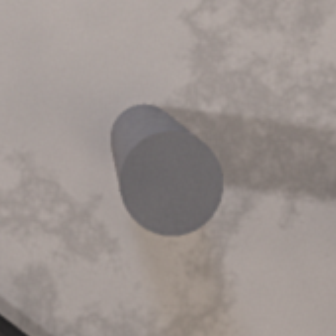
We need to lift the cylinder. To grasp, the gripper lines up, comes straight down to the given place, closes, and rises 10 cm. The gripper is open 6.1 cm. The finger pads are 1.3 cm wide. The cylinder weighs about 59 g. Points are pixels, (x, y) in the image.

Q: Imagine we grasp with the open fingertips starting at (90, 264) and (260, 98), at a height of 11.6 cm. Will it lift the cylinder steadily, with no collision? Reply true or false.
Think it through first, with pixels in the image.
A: Way in: clear.
Between the pads: nothing. They close 0.3 cm short of it.
Answer: false
